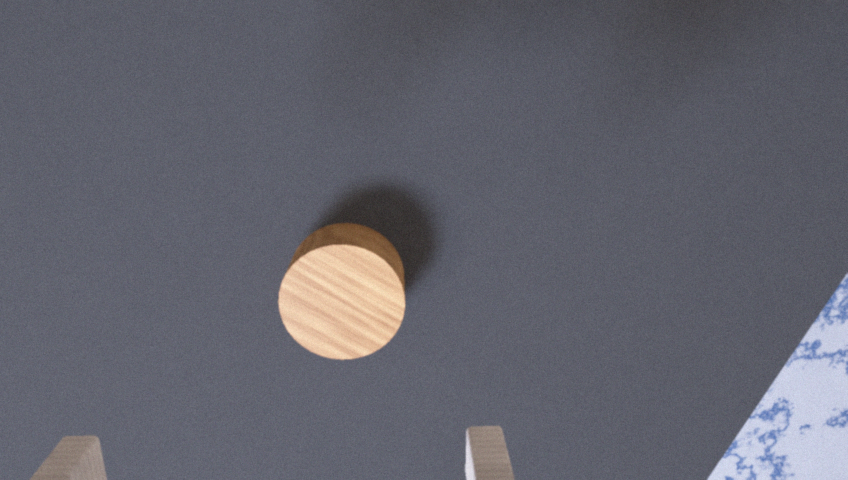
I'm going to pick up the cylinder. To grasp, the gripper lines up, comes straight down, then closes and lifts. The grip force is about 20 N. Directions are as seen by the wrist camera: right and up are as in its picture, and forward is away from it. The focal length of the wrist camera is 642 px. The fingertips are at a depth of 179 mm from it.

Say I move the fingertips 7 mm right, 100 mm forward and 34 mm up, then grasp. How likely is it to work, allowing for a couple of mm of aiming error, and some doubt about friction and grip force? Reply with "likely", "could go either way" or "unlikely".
could go either way
